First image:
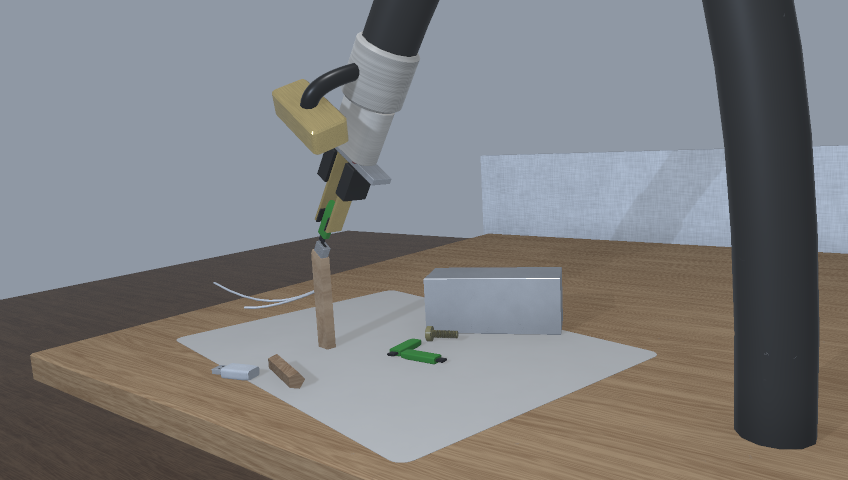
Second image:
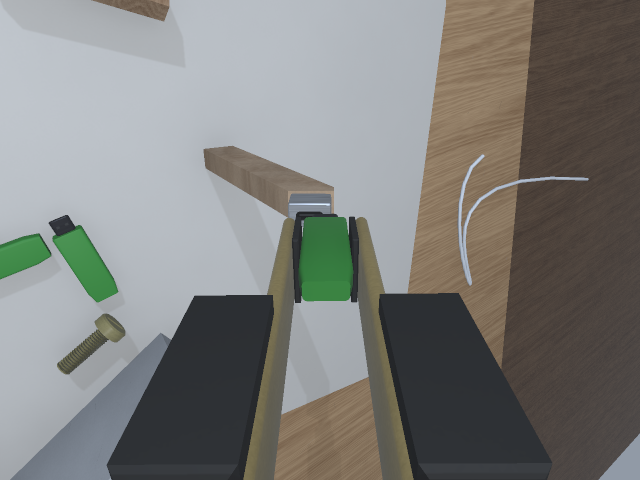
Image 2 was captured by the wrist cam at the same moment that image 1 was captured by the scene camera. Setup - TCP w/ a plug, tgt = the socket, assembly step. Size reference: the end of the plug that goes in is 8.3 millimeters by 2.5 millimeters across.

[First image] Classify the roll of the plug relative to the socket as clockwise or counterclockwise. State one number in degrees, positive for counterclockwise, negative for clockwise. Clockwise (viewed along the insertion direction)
0.7
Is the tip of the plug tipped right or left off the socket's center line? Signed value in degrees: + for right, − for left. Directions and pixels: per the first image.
-0.8
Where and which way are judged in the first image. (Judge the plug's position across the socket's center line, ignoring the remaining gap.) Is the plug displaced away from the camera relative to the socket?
Yes
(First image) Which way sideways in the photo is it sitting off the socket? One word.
left
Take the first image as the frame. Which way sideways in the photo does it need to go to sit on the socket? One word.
right
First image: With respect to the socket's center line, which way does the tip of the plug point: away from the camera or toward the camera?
toward
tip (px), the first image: (321, 241)
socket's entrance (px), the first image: (323, 244)
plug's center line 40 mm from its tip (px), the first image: (332, 207)
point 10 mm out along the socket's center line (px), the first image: (326, 236)
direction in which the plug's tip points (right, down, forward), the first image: [-0.34, 0.79, 0.51]
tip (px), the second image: (325, 217)
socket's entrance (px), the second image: (309, 215)
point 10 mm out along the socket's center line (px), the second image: (308, 227)
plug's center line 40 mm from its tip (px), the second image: (325, 281)
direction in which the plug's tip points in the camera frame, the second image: [0.01, -0.42, 0.91]
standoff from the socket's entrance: 0.2 mm
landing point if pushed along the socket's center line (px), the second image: (325, 216)
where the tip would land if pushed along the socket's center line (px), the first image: (321, 241)
